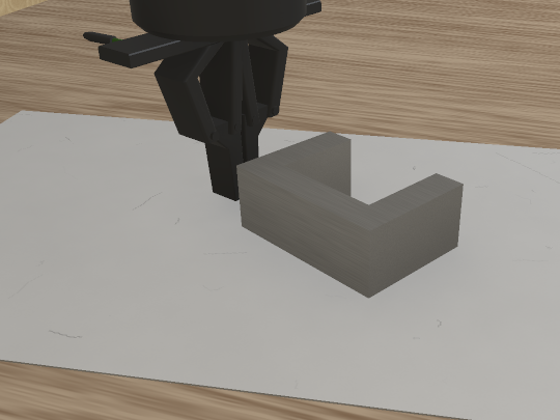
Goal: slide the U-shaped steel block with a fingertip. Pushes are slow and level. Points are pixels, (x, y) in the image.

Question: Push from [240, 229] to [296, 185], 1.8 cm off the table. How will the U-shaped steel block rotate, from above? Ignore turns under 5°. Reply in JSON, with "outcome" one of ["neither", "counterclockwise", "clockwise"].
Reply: {"outcome": "clockwise"}
